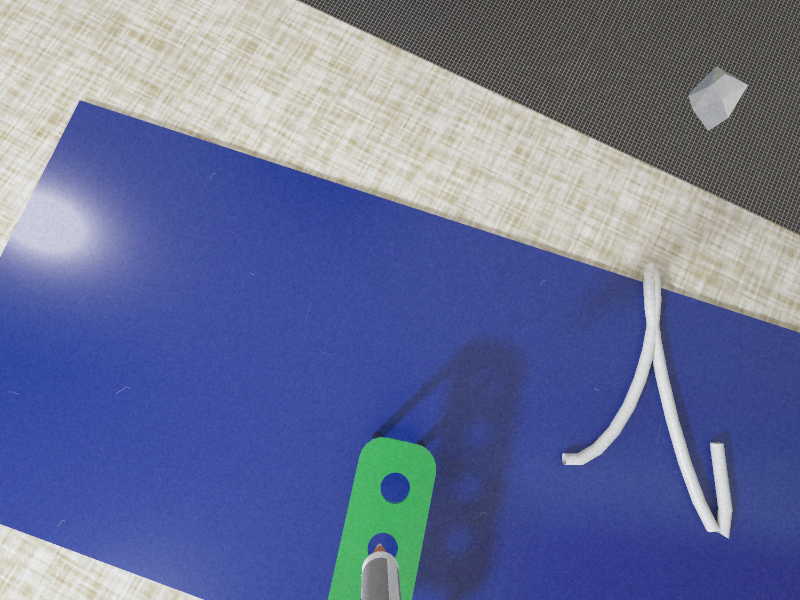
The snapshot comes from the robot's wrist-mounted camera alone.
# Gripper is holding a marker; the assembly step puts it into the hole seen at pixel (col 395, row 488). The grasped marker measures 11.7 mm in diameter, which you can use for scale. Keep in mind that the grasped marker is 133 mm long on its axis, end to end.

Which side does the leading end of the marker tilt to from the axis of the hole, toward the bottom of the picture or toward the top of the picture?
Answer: up
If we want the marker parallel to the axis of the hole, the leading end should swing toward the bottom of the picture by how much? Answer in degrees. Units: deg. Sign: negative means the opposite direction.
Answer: 10
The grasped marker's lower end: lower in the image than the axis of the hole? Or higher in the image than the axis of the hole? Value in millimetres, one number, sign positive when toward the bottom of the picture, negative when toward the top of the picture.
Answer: 11.3
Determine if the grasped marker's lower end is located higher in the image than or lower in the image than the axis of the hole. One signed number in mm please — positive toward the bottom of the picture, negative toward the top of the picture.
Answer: 11.3
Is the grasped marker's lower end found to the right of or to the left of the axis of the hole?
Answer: left
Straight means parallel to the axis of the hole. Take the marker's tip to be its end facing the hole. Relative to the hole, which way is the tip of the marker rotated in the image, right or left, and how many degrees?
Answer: Left, 3 degrees
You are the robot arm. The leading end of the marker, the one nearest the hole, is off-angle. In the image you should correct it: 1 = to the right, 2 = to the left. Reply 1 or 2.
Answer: 1
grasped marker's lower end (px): [379, 545]
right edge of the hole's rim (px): [410, 488]
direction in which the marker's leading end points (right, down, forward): [-0.06, -0.01, 1.00]
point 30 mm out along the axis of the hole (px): [395, 507]
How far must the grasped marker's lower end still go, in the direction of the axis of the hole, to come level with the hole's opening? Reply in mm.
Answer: Hard to tell from nearly end-on: roughly 25 to 47 mm. A side view would settle it.
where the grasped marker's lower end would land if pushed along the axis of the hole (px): [382, 516]
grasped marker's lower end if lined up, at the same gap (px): [395, 510]
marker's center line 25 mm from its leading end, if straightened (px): [376, 575]
